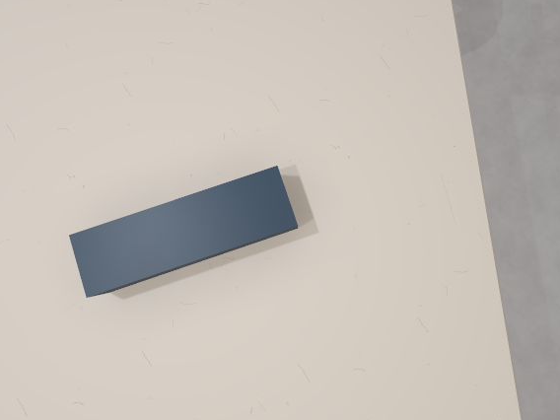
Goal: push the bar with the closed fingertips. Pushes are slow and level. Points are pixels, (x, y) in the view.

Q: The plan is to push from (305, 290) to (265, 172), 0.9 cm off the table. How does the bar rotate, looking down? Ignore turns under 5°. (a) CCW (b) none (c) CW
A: a
